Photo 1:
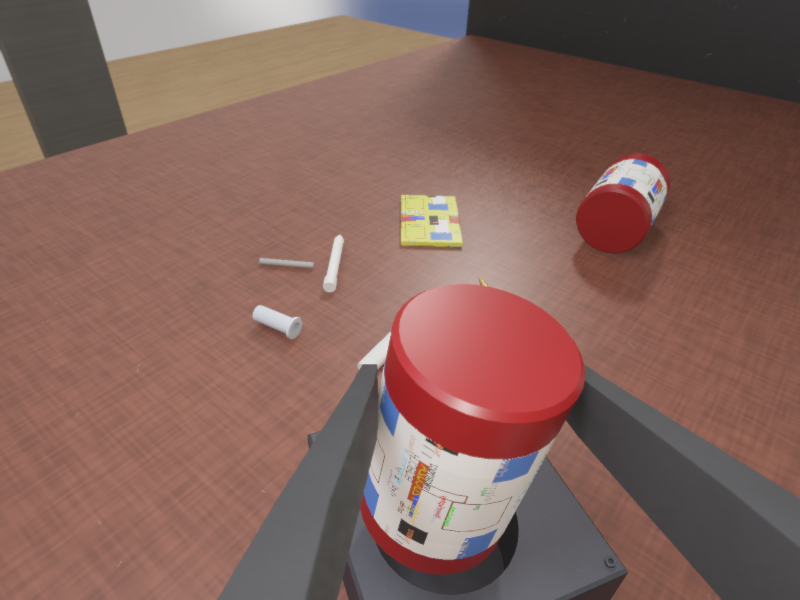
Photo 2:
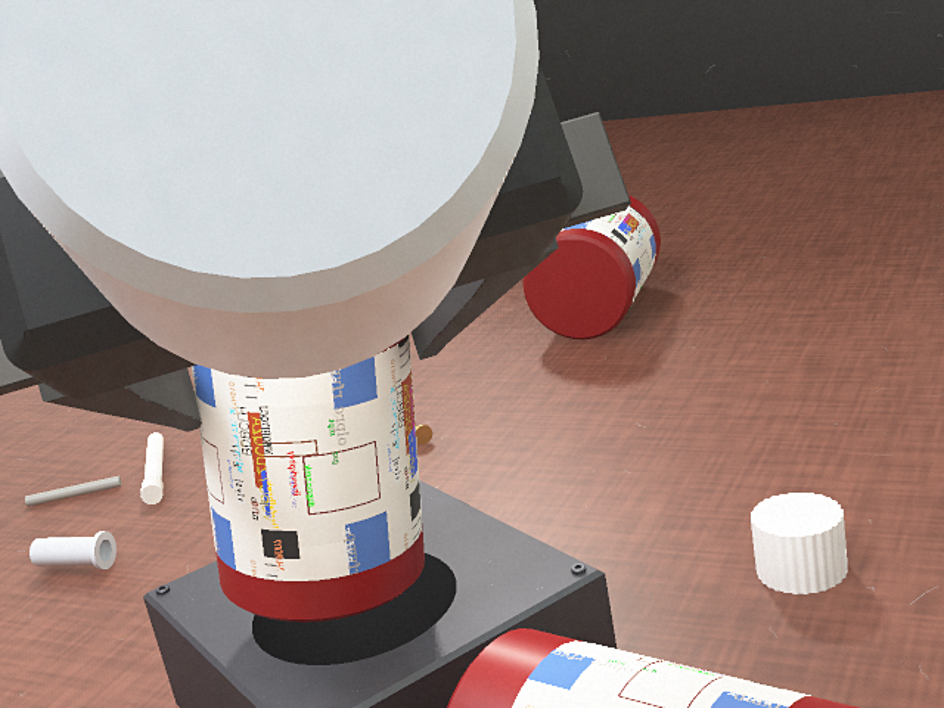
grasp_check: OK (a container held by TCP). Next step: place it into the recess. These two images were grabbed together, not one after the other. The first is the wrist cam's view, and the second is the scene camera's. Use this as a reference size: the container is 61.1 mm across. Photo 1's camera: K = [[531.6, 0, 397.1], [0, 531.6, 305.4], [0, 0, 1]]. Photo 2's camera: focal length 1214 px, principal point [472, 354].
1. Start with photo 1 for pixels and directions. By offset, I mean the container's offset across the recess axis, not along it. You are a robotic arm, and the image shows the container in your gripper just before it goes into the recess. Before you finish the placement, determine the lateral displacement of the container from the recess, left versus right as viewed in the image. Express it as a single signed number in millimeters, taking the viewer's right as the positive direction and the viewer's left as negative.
-6.6 mm
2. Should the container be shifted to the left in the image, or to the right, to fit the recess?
It should be shifted to the right.
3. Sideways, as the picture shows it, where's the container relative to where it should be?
Too far left
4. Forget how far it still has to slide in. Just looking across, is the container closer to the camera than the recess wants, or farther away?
closer
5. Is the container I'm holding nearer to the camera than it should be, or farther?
It's nearer than it should be.
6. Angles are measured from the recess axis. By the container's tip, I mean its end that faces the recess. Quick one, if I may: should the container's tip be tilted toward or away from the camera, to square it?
Away
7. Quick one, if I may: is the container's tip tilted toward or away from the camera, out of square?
Toward
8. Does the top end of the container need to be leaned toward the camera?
Yes
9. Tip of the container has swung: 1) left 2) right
1
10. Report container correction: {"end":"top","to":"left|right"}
{"end":"top","to":"left"}
